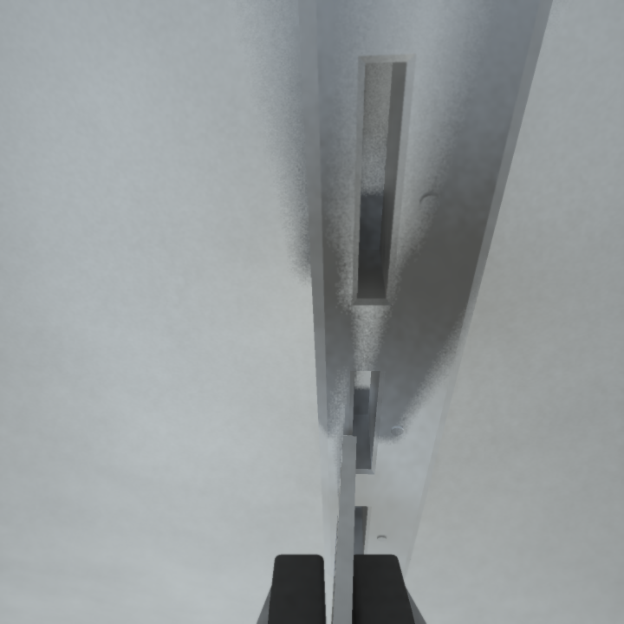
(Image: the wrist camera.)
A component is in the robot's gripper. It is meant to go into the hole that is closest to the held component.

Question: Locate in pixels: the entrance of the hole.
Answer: (364, 428)
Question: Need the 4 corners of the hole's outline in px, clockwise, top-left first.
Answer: (354, 373), (380, 374), (371, 472), (351, 471)
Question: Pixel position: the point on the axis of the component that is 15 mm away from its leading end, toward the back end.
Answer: (342, 569)
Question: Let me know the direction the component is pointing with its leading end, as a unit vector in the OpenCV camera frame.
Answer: [0.10, -0.64, 0.77]
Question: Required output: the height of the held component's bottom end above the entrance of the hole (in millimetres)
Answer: 2
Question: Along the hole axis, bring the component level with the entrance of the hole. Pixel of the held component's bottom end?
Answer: (346, 465)
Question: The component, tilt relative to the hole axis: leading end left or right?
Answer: Right
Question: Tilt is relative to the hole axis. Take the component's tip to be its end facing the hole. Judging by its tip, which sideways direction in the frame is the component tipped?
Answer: Right
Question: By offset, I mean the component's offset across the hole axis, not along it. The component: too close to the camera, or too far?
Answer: Too far
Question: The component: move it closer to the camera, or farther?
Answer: Closer
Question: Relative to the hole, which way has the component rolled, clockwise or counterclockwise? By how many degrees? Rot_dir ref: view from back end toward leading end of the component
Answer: 2° clockwise
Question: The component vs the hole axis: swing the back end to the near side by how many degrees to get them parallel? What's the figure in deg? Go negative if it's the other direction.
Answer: 1
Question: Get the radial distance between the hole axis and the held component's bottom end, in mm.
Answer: 11
